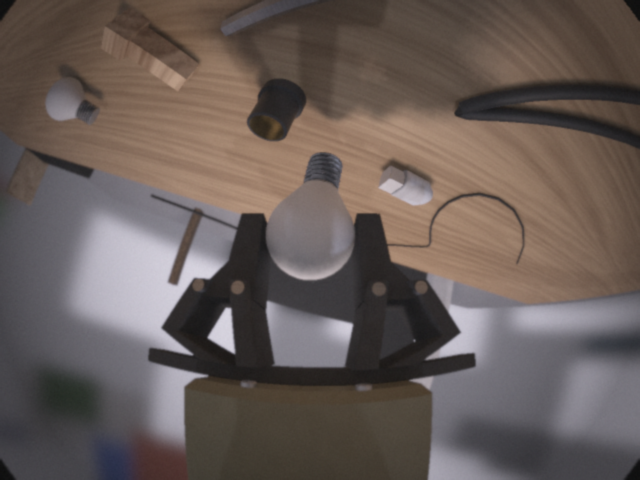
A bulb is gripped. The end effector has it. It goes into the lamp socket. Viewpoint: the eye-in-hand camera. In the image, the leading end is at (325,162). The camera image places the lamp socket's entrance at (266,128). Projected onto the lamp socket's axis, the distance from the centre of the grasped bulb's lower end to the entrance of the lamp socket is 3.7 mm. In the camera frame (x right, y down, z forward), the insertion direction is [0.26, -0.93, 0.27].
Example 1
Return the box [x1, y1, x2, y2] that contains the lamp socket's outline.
[249, 115, 283, 140]
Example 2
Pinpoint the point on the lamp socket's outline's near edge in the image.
(268,116)
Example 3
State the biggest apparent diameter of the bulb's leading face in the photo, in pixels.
32
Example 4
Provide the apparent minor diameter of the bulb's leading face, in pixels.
19
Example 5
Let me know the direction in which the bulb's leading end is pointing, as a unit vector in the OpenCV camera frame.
[0.18, -0.92, 0.34]
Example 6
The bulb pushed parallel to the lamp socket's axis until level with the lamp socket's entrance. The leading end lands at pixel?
(327,156)
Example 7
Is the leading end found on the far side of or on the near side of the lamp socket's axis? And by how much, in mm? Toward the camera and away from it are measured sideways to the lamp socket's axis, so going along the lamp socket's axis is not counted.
3.5 mm to the far side
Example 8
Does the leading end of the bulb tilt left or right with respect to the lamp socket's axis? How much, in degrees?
4° left
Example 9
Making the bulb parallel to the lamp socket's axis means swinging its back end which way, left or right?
left
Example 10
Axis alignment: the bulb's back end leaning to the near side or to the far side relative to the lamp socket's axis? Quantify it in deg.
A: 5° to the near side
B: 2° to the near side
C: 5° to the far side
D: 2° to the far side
A
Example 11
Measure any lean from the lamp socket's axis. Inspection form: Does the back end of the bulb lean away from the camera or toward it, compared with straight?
The back end leans 5° toward the camera.
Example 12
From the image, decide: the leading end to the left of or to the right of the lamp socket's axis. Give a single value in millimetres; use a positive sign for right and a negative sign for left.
32.8
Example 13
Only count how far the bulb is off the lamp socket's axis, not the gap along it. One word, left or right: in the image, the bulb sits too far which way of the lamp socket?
right
